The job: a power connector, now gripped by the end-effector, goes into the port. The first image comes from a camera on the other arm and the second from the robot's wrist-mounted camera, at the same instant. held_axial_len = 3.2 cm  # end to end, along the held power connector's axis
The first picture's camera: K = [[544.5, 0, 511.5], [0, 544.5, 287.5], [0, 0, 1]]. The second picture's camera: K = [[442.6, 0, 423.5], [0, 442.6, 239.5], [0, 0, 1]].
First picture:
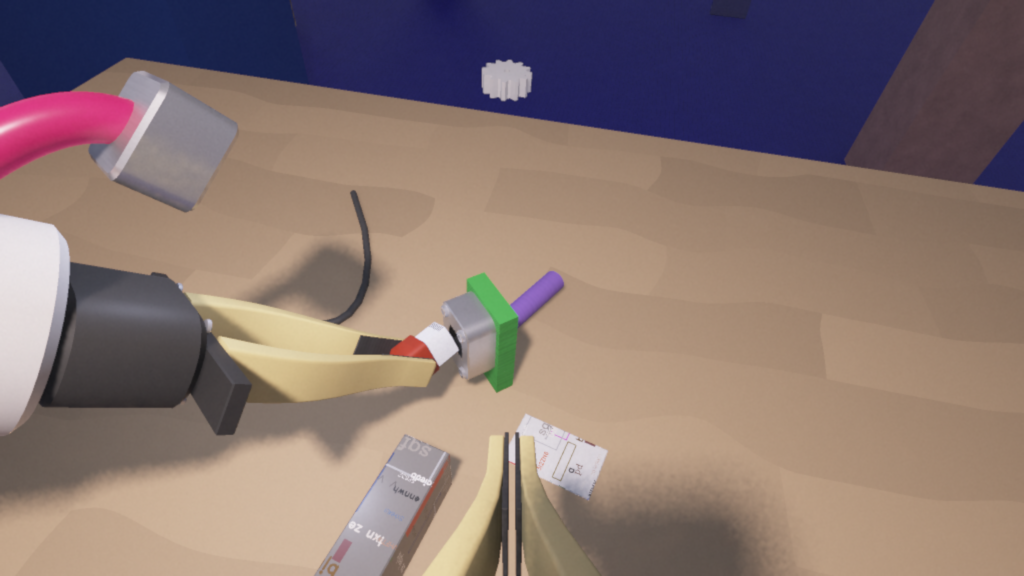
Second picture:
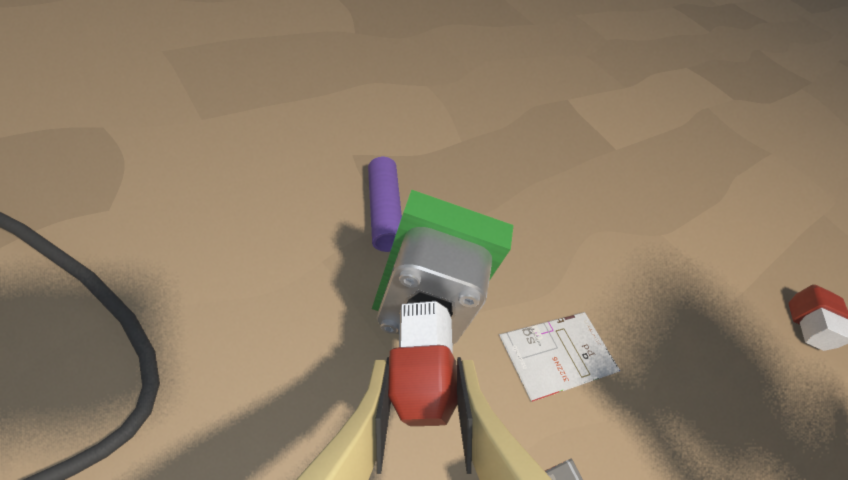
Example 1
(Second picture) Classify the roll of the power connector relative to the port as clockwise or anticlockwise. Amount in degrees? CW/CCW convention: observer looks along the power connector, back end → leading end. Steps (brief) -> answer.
Across its leading end, its midline runs from [401, 313] to [447, 309]
Matched to the port, that would run from [401, 309] to [447, 313]
So it's rolled about 26° anticlockwise
Answer: anticlockwise, 26°
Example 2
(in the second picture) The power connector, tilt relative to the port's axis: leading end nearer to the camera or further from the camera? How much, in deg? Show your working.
If it were straight, the power connector would be seen about 58° from end-on
It's seen about 68° from end-on
Its back end leans 68 - 58 = 10° further from the camera, so its leading end points nearer to the camera
Answer: nearer, 10°
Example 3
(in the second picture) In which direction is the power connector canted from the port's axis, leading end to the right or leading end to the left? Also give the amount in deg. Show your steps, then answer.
Leading end at [424, 311]
30 mm back along its center line: [424, 414]
If it were straight, that would be at [400, 405]
The difference has a component of 25.8 px to the right
At about 3.71 px/mm, that's 25.8 / 3.71 = 7.0 mm
Its back end leans asin(7.0 / 30) = 13° that way, so its leading end points to the left
Answer: left, 13°
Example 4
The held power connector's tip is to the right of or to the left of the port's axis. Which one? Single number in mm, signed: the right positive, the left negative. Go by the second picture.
-1.4
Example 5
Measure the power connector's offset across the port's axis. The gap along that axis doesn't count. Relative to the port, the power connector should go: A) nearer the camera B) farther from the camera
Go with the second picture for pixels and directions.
B
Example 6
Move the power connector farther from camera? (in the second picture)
Yes
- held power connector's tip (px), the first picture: [445, 335]
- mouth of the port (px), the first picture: [455, 340]
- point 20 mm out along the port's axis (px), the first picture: [420, 355]
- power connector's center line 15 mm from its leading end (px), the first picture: [423, 353]
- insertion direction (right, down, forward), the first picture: [0.86, -0.34, 0.38]
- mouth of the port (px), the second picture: [429, 309]
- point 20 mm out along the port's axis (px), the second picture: [415, 365]
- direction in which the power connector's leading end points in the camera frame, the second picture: [0.00, -0.86, 0.52]
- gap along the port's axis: 4.5 mm
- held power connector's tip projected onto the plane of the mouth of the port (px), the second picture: [427, 299]
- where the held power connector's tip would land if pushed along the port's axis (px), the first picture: [453, 331]
